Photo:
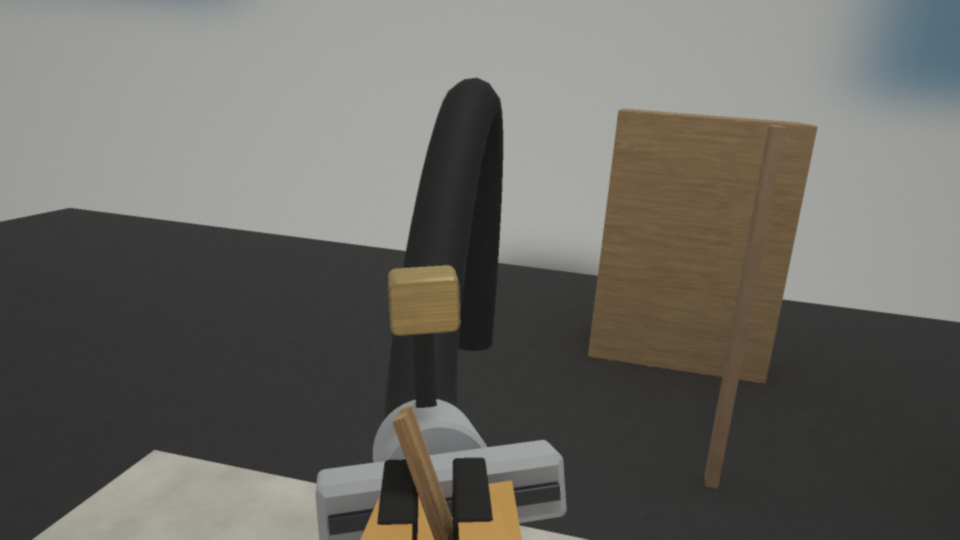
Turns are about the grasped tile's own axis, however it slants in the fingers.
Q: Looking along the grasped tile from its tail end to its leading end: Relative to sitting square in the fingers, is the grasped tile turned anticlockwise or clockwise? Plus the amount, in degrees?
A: anticlockwise, 20°
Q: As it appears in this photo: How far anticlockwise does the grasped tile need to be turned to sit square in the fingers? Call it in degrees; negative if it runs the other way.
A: -20
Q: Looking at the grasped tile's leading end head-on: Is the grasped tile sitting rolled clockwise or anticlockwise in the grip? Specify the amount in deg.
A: clockwise, 20°
